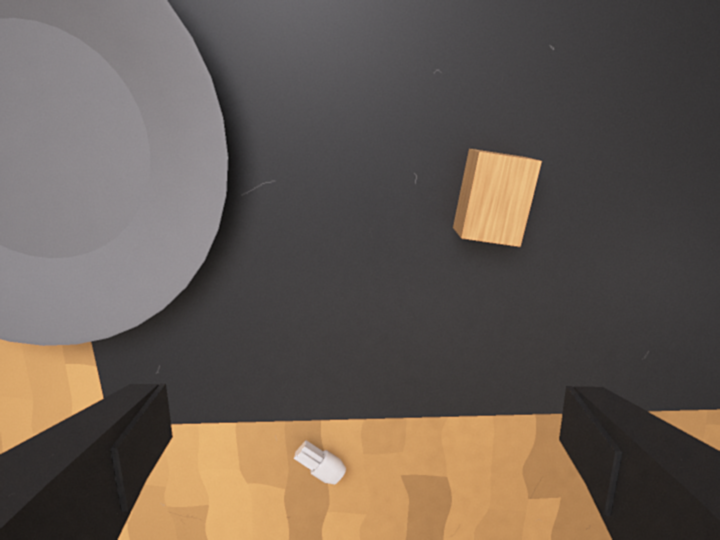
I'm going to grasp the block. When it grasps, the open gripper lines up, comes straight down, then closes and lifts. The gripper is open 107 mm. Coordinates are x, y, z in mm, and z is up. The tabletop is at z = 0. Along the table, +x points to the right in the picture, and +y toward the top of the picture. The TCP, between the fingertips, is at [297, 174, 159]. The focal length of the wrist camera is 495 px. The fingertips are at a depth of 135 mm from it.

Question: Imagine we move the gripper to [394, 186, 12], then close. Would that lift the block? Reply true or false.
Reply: false
